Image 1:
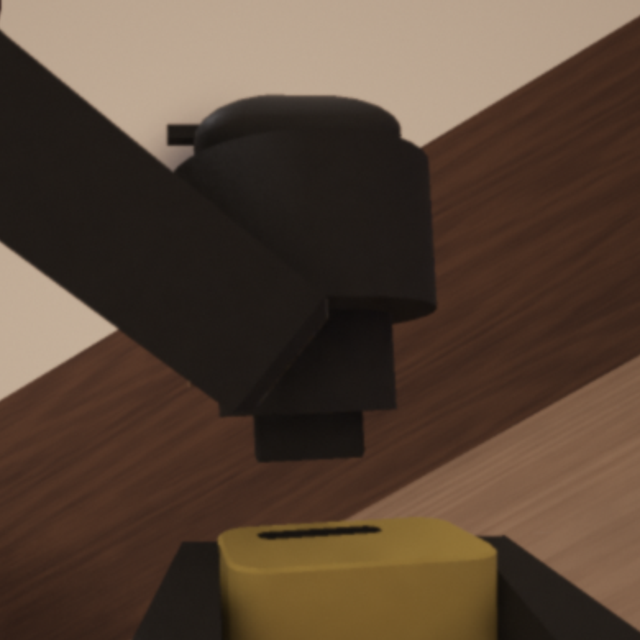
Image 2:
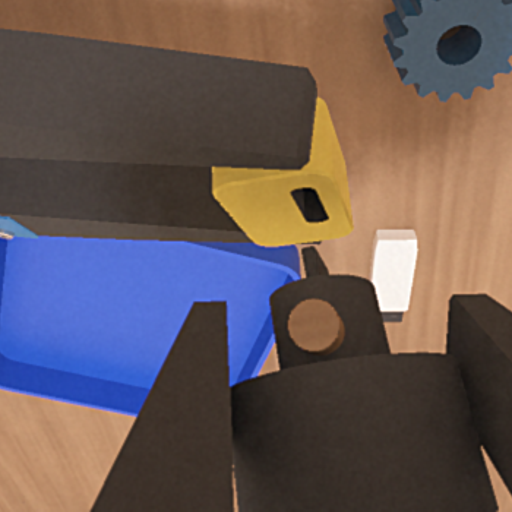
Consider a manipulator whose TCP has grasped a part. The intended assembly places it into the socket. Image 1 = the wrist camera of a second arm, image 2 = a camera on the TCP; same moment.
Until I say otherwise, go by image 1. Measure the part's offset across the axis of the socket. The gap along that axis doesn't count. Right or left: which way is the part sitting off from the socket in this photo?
left

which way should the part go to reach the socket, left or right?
right

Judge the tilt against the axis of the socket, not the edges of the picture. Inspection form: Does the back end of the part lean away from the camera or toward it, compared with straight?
The back end leans 5° away from the camera.
